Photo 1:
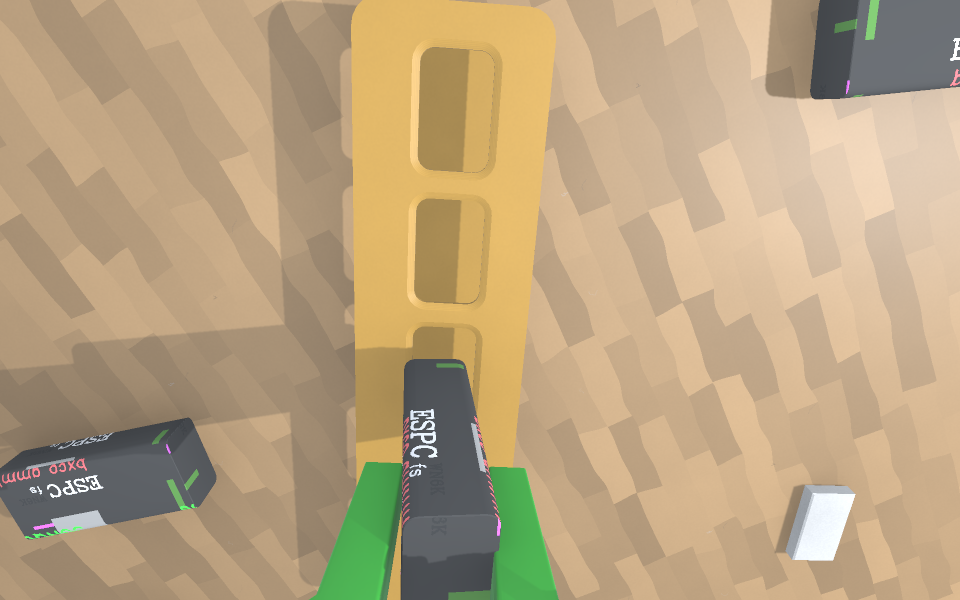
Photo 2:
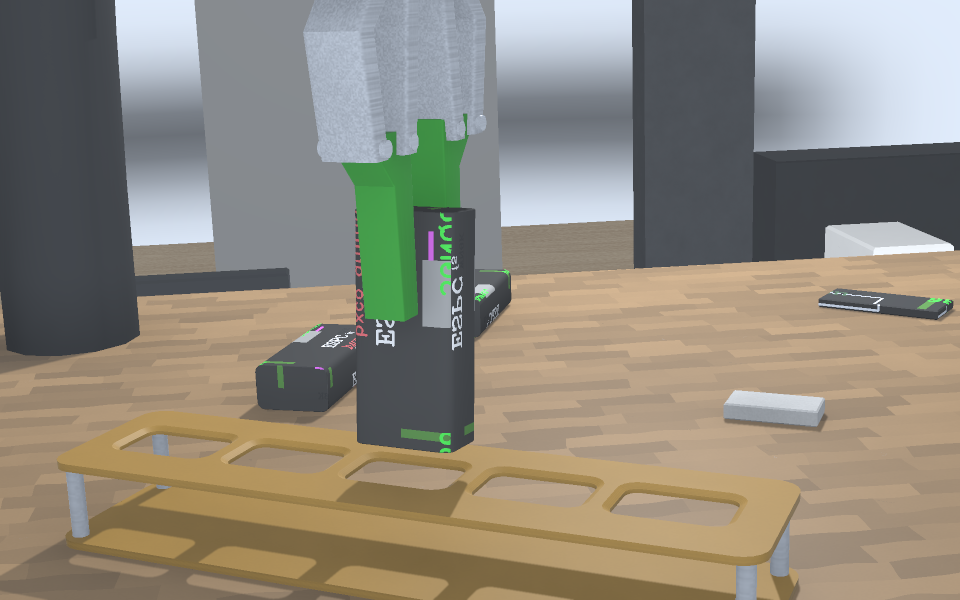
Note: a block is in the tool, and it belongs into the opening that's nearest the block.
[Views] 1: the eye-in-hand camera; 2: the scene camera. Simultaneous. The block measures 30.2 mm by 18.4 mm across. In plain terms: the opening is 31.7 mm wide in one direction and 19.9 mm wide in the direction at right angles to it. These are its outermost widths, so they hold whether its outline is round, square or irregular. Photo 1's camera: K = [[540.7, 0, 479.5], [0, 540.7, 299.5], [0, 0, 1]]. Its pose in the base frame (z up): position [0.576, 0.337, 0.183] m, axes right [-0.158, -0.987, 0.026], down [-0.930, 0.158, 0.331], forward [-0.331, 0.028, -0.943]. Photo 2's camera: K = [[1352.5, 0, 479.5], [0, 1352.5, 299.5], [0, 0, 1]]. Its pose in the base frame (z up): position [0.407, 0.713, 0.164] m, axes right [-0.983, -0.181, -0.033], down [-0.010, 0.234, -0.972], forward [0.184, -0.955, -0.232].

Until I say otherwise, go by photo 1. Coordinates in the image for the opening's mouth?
(442, 374)
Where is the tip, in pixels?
(433, 403)
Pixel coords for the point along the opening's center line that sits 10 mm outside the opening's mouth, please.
(441, 390)
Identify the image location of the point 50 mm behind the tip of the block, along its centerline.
(444, 521)
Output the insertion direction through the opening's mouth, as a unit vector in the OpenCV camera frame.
[-0.03, -0.33, 0.94]
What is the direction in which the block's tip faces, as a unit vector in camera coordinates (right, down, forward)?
[-0.12, -0.33, 0.93]
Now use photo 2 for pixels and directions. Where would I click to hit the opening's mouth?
(405, 469)
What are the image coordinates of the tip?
(415, 441)
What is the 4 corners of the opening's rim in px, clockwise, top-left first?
(339, 475), (372, 452), (469, 464), (440, 488)
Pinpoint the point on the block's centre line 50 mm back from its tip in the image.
(415, 265)
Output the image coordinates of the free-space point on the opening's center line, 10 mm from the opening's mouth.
(403, 436)
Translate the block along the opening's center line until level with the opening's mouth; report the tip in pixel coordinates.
(417, 474)
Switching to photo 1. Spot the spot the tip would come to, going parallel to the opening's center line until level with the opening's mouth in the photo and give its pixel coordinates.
(435, 387)
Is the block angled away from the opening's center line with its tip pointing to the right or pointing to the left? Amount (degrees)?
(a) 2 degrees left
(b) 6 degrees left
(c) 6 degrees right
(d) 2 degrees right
b
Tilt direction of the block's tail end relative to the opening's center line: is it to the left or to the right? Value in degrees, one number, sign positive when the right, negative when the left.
6
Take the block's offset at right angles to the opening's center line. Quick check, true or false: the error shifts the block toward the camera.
False
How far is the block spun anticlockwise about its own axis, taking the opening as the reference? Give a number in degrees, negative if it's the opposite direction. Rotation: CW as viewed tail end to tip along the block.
0
